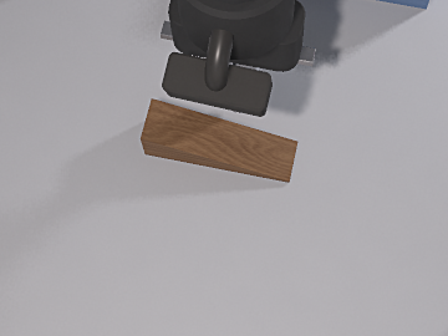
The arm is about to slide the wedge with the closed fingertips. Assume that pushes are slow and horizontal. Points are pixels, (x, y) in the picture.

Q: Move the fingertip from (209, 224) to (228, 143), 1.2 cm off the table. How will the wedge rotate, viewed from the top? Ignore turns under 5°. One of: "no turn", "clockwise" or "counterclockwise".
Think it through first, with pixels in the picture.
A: In the picture, it goes mostly up.
The center of mass is at (201, 139).
The push's line passes right of the center of mass.
Pushing up, right of the center of mass, turns it counterclockwise.
Answer: counterclockwise
